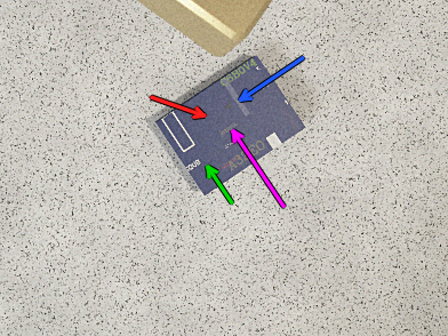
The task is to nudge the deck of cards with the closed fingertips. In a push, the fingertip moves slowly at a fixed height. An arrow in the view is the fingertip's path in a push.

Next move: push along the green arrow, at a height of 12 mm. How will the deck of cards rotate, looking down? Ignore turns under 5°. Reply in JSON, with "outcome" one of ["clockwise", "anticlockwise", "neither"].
{"outcome": "clockwise"}
